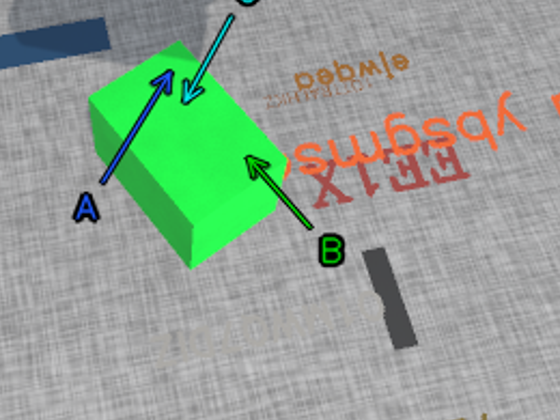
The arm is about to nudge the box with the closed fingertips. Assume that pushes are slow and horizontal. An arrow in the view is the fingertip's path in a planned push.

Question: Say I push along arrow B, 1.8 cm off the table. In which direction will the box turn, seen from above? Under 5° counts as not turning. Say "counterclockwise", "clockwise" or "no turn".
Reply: counterclockwise
